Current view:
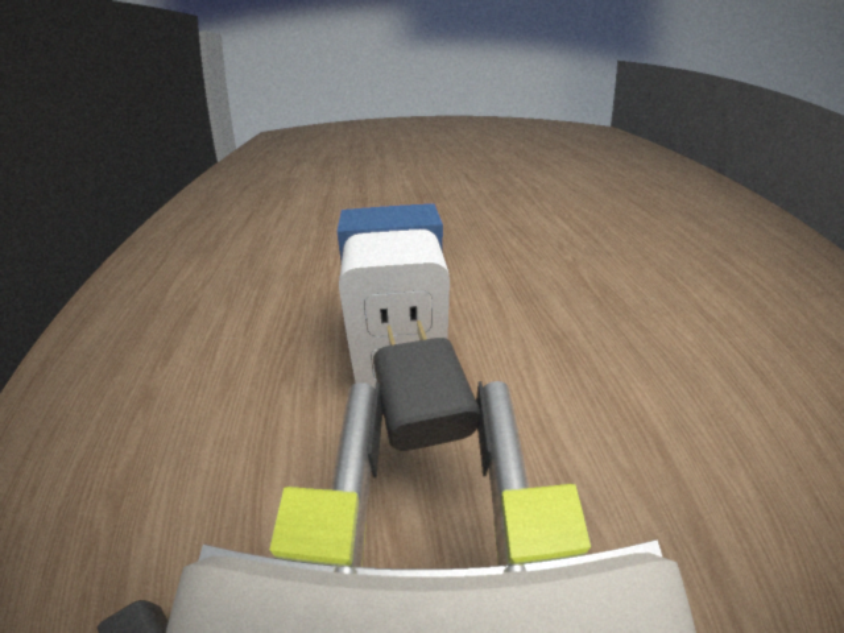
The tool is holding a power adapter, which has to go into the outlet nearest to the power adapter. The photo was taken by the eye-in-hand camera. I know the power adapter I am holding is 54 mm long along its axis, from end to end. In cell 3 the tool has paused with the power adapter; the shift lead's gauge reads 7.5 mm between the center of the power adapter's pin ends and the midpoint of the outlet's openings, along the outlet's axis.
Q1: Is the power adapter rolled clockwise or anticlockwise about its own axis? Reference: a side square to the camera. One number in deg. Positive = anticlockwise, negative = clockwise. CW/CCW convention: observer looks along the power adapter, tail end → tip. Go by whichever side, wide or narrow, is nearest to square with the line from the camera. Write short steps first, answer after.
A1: Across its tip, its midline runs from [387, 330] to [420, 325]
Square to the camera, that would run from [387, 333] to [420, 323]
So it's rolled about 10° clockwise
So: -10

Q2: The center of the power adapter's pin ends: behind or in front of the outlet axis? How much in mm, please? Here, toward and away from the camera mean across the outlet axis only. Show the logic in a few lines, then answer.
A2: Tip at [403, 328], outlet at [398, 314]
Gap along the axis ≈ 7.5 mm
Pushed straight in, it lands at [402, 317]
Its miss has a component of 3.0 px away from the viewer
Scale that way ≈ 1.84 px/mm
Offset = 3.0 / 1.84 = 1.6 mm
So: 1.6 mm behind

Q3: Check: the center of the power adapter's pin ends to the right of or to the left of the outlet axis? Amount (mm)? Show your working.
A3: Tip at [403, 328], outlet at [398, 314]
Gap along the axis ≈ 7.5 mm
Pushed straight in, it lands at [402, 317]
Its miss has a component of 3.4 px to the right
Scale that way ≈ 2.3 px/mm
Offset = 3.4 / 2.3 = 1.5 mm
So: 1.5 mm right

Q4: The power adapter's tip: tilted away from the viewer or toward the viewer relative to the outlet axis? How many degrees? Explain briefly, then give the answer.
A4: If it were straight, the power adapter would be seen about 39° from end-on
It's seen about 41° from end-on
Its tail end leans 41 - 39 = 2° away from the viewer, so its tip points toward the viewer
So: 2° toward

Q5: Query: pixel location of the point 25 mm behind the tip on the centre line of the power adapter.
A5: [416, 370]

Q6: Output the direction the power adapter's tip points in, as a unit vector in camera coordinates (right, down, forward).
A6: [-0.23, -0.60, 0.76]

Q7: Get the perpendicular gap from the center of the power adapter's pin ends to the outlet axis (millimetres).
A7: 2.2
